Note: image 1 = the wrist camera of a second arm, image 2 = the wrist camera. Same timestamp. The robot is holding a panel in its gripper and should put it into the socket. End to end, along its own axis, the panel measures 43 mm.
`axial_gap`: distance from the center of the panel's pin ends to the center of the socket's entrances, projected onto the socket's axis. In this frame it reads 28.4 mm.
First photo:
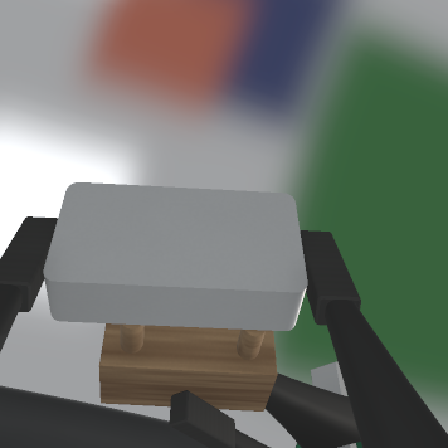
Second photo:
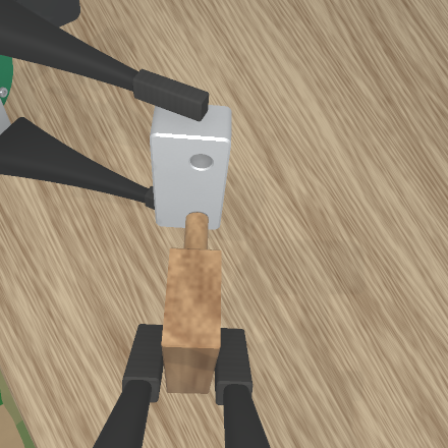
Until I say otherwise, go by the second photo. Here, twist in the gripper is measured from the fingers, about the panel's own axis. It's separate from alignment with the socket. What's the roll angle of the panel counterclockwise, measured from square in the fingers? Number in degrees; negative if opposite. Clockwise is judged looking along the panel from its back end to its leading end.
0.0
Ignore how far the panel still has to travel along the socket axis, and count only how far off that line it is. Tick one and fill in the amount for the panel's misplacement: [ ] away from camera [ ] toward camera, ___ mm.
Toward camera, 7 mm
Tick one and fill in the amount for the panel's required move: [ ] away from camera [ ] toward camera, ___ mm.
Away from camera, 7 mm
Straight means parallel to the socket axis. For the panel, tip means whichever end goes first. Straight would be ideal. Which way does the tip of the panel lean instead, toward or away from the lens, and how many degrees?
Toward the lens, 1.8°
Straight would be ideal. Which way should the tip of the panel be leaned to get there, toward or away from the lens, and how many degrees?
Away from the lens, 1.8°
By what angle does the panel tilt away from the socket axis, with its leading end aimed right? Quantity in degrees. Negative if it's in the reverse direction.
-0.9
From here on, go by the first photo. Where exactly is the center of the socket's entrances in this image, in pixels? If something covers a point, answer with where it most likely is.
(172, 260)
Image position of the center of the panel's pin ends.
(194, 319)
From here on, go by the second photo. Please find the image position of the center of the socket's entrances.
(199, 192)
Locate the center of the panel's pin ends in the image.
(195, 244)
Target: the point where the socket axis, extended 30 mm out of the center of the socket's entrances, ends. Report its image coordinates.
(194, 259)
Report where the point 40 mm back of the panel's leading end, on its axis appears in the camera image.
(189, 365)
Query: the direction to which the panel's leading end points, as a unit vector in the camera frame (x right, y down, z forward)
[0.01, -0.82, 0.58]
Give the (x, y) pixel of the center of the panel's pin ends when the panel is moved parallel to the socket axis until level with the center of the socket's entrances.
(199, 180)
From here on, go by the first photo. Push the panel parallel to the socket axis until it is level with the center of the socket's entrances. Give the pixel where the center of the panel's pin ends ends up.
(200, 261)
